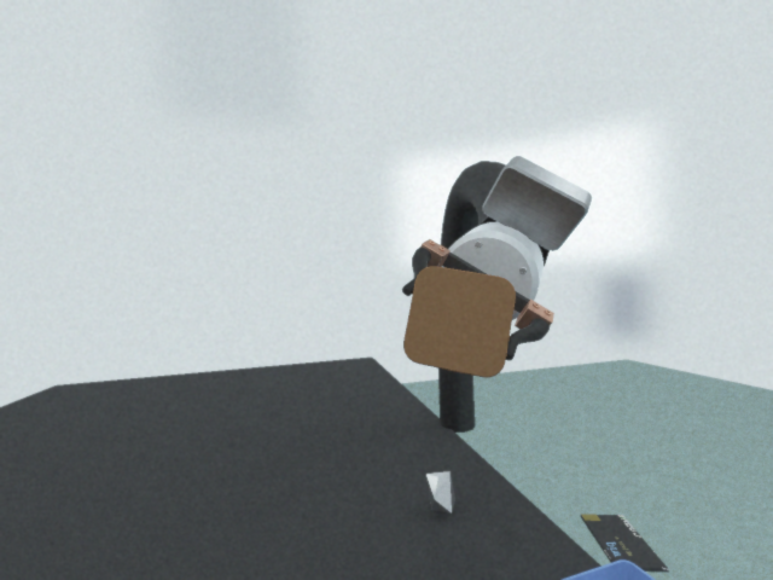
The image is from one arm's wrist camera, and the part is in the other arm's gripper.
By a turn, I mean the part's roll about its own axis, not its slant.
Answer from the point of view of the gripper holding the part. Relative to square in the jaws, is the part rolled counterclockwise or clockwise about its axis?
Clockwise
